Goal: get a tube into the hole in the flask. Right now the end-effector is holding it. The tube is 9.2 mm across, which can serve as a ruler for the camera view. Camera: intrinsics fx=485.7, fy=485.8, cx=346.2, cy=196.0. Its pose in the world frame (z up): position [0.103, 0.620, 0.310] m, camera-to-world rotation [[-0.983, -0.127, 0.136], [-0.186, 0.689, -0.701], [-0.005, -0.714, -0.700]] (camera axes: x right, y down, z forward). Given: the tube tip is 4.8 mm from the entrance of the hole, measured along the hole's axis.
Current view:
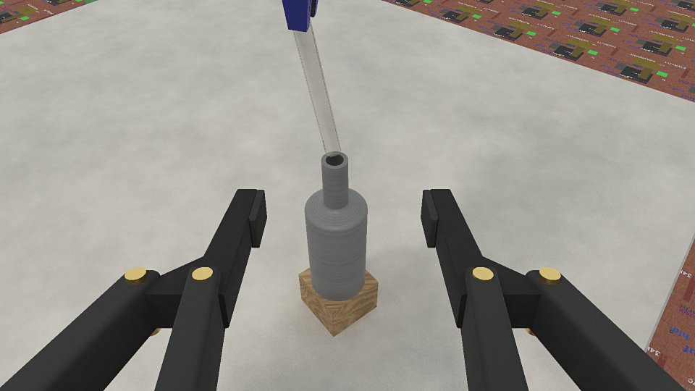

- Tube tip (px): (333, 151)
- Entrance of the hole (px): (334, 159)
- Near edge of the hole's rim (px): (334, 165)
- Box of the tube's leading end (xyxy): [324, 145, 341, 156]
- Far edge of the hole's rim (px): (334, 154)
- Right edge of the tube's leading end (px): (341, 149)
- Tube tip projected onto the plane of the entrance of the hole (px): (333, 158)
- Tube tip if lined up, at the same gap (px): (334, 153)

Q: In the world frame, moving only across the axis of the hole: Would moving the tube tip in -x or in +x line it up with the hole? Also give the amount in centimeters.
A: 0.1 cm -x

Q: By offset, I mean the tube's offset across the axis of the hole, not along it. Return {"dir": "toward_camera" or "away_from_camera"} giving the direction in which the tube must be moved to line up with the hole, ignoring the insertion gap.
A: {"dir": "toward_camera"}

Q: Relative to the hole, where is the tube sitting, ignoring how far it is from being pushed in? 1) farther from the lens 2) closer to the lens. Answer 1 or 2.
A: 1

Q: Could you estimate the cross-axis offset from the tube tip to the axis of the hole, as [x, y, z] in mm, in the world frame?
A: [-1.0, 1.4, 0.0]

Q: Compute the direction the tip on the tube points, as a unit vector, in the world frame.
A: [-0.17, -0.01, -0.98]

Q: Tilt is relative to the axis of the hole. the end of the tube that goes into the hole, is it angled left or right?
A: right

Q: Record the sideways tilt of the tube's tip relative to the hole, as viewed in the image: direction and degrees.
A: Right, 10°

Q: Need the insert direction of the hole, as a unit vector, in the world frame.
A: [0.00, 0.00, -1.00]

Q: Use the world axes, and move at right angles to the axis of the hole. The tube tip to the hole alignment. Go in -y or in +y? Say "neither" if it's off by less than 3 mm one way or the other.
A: neither

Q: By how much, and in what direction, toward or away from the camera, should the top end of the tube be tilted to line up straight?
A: 2° toward the camera

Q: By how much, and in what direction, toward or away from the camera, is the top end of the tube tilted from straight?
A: 2° away from the camera
